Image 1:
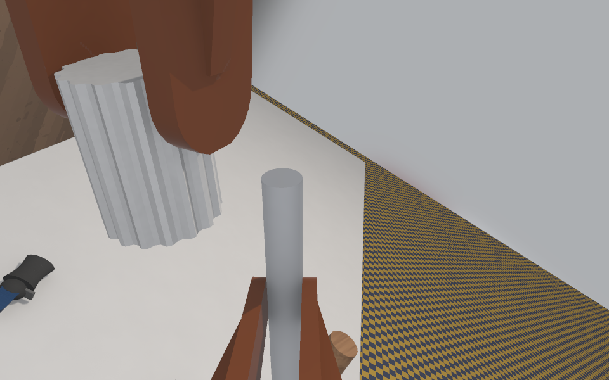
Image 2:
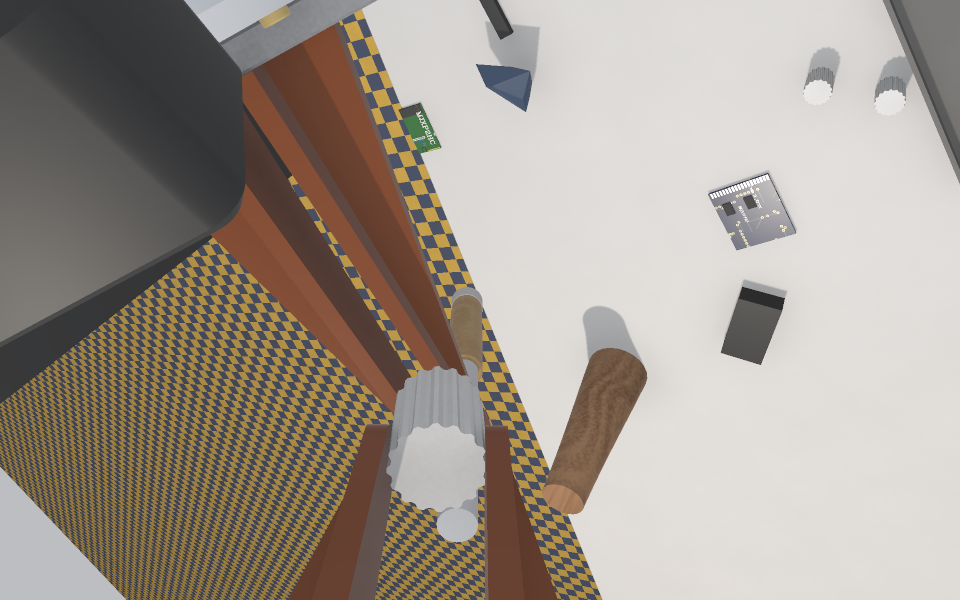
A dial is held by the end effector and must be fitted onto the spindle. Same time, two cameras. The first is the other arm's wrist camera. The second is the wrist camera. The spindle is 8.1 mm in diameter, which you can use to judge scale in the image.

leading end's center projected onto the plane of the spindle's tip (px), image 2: (442, 374)
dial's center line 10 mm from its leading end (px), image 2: (438, 436)
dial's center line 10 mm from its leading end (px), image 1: (147, 140)
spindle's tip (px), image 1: (281, 177)
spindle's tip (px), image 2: (457, 525)
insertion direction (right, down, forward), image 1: [0.00, 0.86, 0.51]
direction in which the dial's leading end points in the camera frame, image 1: [0.05, 0.86, 0.51]
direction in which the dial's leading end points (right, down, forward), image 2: [-0.04, -0.33, 0.94]
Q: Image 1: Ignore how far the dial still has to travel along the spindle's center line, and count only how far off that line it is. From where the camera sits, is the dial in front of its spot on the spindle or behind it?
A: in front
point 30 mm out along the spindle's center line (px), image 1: (277, 16)
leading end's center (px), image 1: (165, 213)
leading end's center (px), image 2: (438, 405)
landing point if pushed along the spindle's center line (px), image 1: (178, 283)
